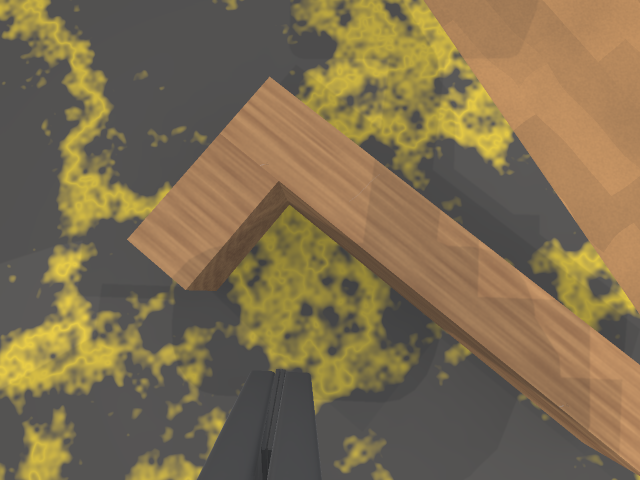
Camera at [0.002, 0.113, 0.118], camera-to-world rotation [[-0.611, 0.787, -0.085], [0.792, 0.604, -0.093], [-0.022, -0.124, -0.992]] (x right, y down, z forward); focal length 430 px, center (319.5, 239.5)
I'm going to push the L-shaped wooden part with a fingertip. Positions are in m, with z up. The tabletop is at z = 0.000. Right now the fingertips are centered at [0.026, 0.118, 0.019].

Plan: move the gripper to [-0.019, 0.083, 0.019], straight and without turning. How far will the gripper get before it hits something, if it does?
About 0.034 m
